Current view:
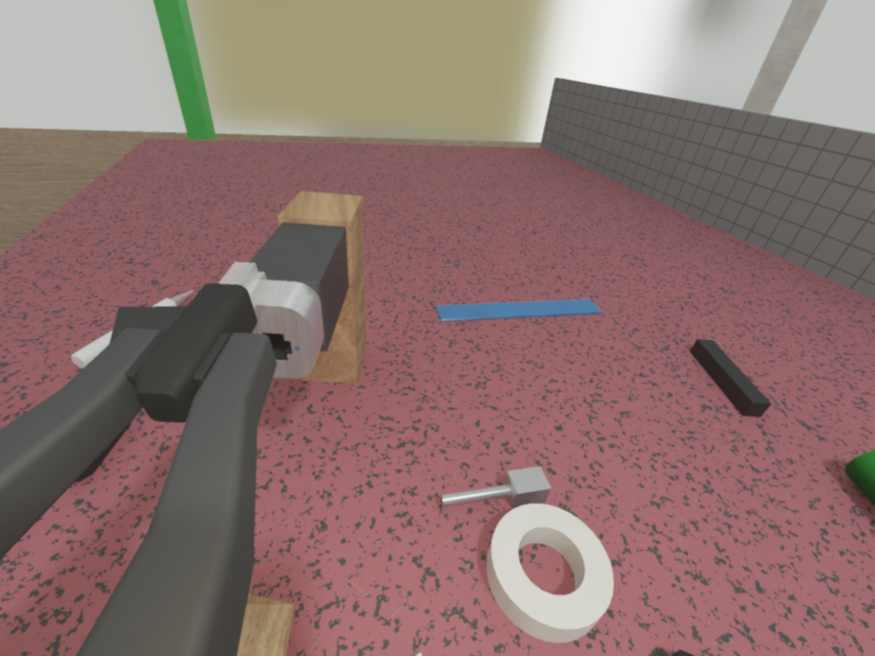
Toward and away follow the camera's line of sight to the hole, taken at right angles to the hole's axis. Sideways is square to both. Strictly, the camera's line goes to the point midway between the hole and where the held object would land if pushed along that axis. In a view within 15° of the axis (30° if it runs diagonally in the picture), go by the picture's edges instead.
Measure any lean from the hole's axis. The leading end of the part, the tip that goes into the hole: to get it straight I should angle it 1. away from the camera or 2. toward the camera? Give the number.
1
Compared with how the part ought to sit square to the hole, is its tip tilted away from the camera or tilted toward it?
Toward it
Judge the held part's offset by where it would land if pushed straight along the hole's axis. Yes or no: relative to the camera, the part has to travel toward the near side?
No
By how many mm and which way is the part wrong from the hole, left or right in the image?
19.3 mm left
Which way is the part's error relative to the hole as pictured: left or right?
Left
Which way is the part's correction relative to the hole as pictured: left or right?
Right
